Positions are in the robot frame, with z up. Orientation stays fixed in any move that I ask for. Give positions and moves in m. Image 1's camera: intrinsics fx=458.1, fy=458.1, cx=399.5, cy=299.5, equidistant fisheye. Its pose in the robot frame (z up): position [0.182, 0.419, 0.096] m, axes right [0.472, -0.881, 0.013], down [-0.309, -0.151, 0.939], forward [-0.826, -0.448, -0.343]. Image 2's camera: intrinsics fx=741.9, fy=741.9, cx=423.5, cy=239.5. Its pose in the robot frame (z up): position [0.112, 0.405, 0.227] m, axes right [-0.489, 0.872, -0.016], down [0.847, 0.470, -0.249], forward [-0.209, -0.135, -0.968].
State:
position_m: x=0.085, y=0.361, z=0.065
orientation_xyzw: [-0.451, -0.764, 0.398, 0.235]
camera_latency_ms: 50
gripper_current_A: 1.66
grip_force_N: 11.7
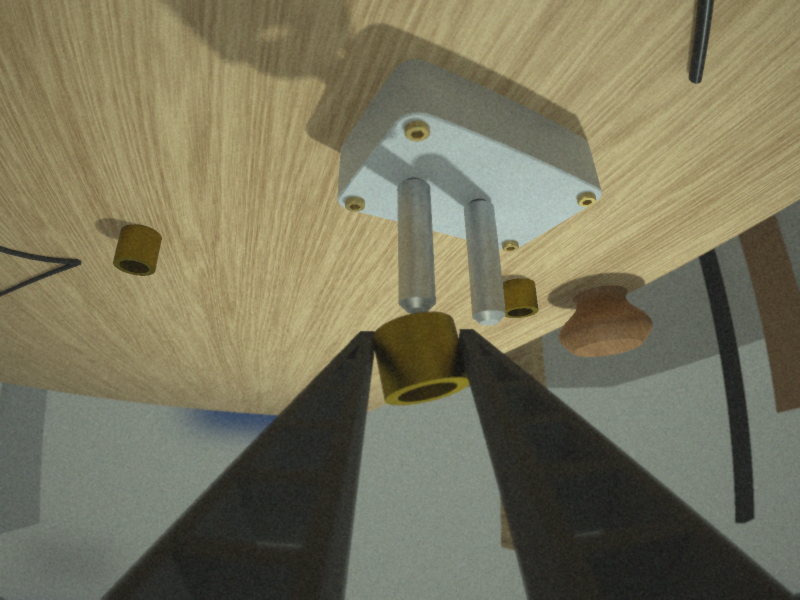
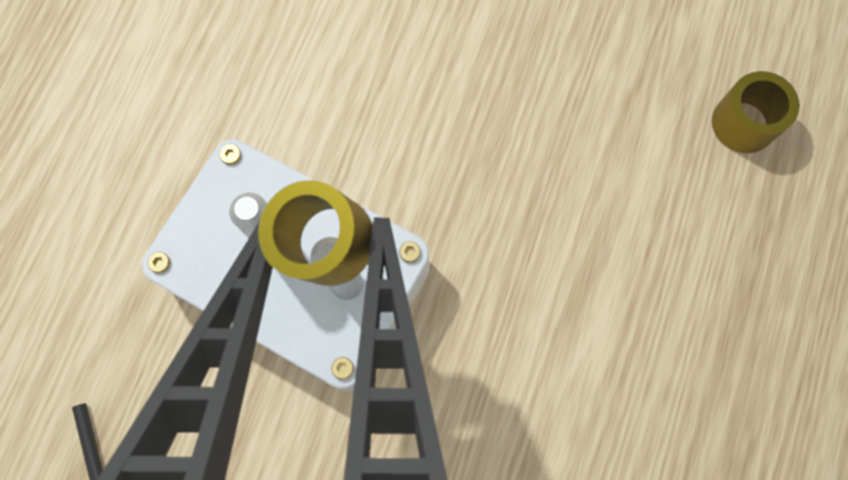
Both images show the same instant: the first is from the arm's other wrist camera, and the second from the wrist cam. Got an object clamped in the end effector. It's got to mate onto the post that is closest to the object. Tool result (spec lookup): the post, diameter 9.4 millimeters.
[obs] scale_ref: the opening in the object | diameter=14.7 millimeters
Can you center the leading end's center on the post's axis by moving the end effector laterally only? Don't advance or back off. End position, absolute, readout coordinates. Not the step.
x=0.087, y=0.361, z=0.065
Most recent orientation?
[-0.451, -0.764, 0.398, 0.235]
